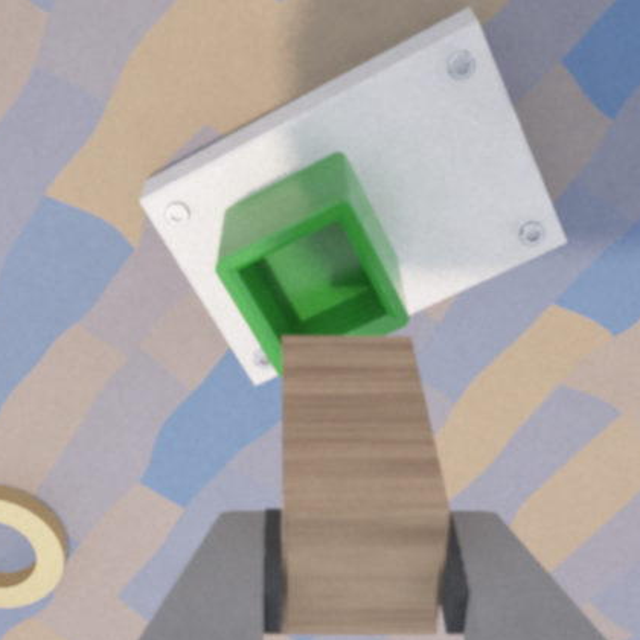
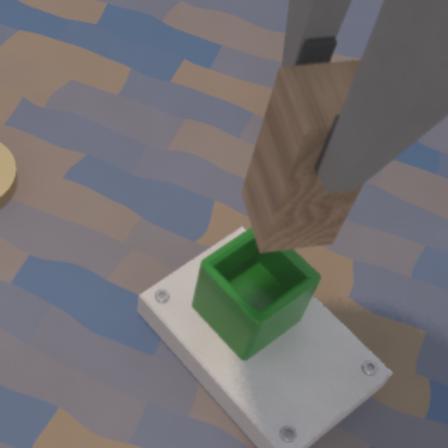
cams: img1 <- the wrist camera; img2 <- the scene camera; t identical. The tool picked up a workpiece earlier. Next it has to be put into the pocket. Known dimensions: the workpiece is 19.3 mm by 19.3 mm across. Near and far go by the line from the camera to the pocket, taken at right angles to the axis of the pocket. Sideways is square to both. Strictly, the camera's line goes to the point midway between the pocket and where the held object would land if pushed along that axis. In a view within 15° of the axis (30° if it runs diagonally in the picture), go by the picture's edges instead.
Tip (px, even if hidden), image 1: (344, 390)
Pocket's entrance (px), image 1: (313, 295)
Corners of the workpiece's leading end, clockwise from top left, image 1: (286, 338), (405, 338), (398, 439), (286, 439)
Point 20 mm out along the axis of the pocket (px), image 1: (314, 348)
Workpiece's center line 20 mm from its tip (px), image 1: (351, 461)
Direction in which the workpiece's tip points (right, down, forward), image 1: [0.00, -0.56, 0.83]
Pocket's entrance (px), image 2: (260, 269)
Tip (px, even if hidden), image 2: (285, 219)
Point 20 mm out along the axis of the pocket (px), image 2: (274, 231)
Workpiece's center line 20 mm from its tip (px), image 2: (305, 170)
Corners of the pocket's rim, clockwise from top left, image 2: (213, 263), (262, 230), (308, 275), (259, 311)
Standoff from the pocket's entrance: 32 mm
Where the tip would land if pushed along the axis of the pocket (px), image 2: (262, 282)
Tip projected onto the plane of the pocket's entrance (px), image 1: (337, 299)
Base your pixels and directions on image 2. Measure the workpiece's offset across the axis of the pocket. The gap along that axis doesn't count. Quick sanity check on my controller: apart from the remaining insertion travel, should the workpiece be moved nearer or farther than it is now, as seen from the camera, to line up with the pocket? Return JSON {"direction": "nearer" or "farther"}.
{"direction": "farther"}
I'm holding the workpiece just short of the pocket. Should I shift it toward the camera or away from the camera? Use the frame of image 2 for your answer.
I should shift it away from the camera.
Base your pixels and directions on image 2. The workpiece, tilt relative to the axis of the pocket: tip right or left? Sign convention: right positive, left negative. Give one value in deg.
-1
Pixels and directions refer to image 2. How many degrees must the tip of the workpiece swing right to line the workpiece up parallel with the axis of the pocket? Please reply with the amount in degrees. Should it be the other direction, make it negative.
+1
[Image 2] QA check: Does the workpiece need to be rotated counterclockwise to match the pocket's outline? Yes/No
Yes
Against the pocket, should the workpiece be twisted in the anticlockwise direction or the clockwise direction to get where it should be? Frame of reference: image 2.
anticlockwise
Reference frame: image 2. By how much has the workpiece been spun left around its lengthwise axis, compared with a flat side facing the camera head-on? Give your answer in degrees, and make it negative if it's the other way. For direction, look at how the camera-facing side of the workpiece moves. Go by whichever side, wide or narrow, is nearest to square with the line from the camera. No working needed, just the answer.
-34
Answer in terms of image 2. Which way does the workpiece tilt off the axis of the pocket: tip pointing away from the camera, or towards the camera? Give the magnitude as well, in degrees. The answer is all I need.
0 degrees
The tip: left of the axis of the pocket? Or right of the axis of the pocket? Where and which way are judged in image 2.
Right
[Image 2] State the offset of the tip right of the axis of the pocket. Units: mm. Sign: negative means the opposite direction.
+2
